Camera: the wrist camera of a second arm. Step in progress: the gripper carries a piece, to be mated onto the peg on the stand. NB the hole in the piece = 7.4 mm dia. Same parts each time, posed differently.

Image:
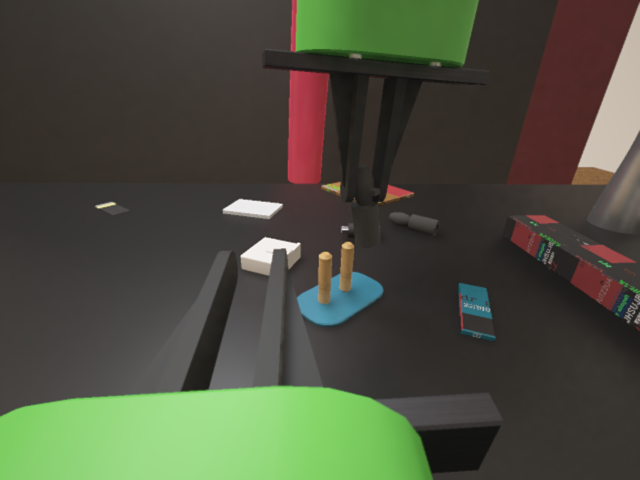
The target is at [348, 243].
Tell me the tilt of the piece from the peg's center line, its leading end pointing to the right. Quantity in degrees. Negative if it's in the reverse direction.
9

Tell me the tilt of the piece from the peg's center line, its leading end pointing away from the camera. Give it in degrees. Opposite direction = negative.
3

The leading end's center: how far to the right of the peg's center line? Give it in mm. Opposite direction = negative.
11.0
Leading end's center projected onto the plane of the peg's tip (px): [367, 243]

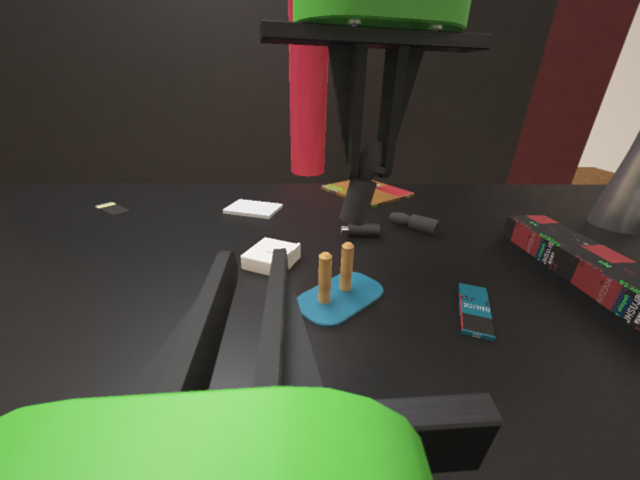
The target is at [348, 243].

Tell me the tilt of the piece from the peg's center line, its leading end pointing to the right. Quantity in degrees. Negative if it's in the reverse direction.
-12

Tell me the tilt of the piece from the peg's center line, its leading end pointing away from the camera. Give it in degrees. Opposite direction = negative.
-5

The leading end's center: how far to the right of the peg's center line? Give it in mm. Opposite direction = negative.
1.2
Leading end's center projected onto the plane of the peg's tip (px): [350, 242]

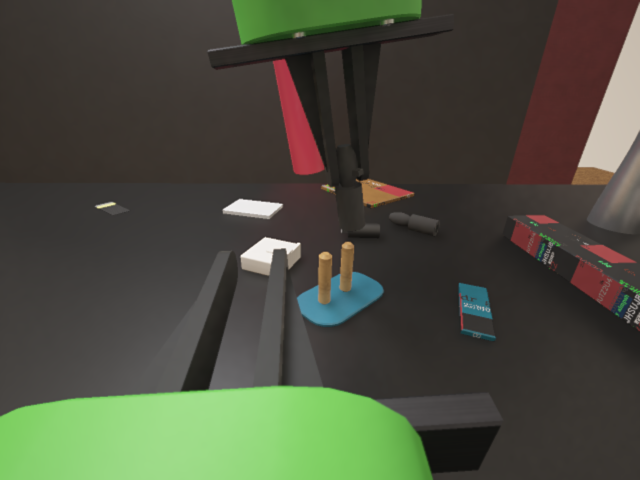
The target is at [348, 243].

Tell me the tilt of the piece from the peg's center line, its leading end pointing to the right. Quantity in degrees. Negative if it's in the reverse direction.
9

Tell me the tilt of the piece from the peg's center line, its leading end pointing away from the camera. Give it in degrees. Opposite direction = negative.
3

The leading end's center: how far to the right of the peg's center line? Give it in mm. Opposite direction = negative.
1.7
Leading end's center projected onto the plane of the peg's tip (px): [351, 244]

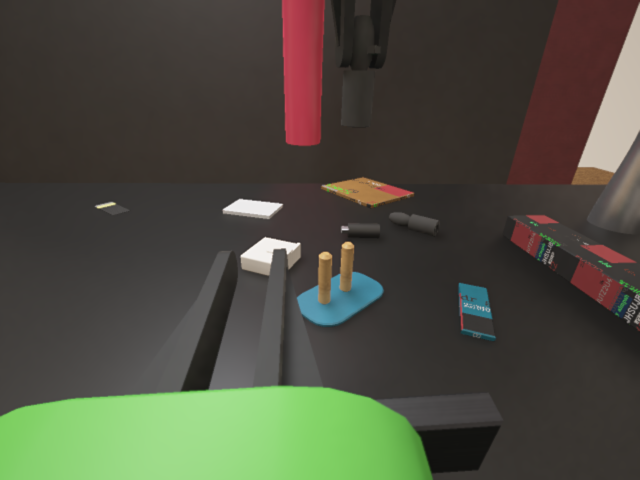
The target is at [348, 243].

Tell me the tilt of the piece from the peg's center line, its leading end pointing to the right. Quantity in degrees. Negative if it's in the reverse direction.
0

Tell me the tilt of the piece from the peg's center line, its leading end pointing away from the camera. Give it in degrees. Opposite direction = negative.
0

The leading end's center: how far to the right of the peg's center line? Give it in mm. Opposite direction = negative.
0.0
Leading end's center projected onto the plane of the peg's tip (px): [348, 243]

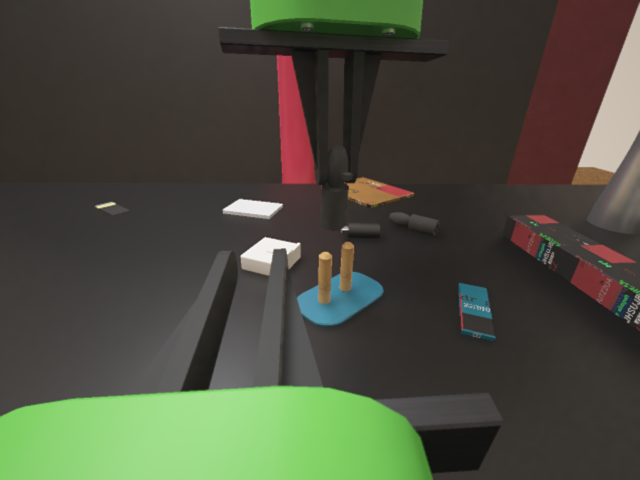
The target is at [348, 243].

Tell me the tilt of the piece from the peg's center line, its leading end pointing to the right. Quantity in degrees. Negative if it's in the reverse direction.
-2

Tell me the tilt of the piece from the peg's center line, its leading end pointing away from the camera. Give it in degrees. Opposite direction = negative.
7

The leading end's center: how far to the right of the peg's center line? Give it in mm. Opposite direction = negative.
-9.4
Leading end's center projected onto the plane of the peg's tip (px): [331, 241]

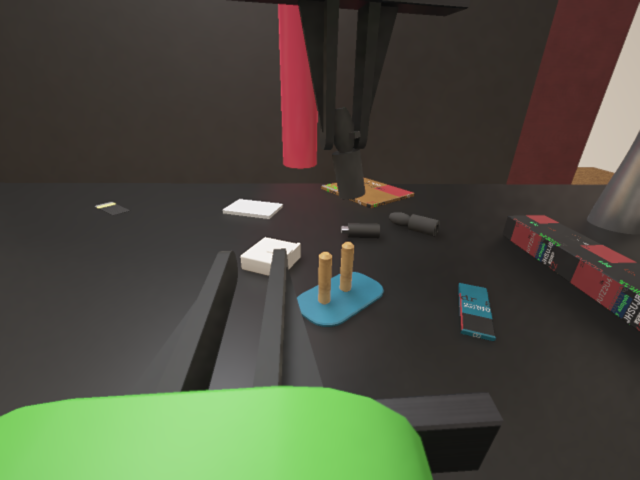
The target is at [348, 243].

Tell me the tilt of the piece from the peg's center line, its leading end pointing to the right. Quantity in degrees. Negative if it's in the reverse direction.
12

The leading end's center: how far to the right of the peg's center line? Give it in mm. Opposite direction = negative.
0.5
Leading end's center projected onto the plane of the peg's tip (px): [349, 242]

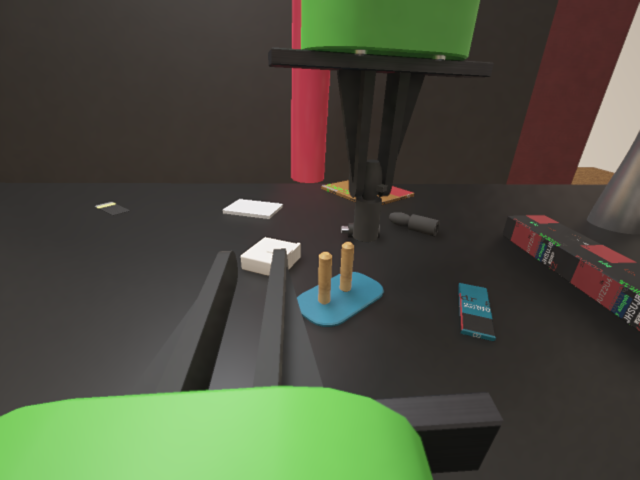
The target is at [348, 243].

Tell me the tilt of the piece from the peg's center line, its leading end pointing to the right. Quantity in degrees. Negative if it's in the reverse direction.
-1

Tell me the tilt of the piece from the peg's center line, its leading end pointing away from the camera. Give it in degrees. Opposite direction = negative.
2

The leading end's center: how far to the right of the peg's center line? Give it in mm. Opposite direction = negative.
9.2
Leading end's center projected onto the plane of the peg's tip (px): [364, 241]

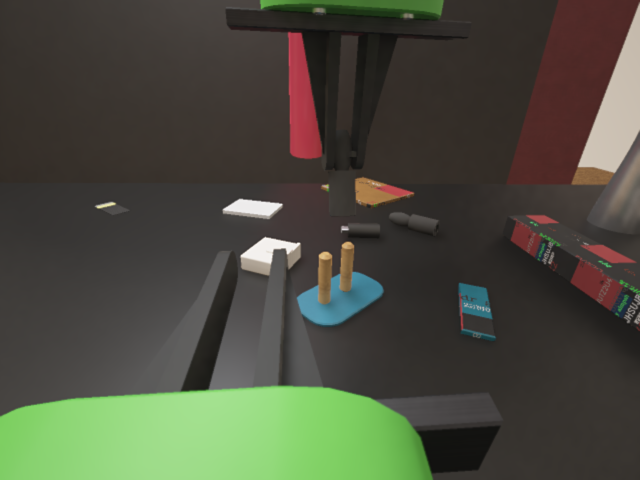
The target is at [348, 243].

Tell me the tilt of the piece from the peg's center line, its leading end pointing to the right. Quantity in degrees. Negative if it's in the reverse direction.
4

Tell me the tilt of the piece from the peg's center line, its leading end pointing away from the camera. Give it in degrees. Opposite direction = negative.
-16

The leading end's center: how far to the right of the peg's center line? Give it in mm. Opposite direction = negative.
-4.0
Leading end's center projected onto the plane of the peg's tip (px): [341, 245]
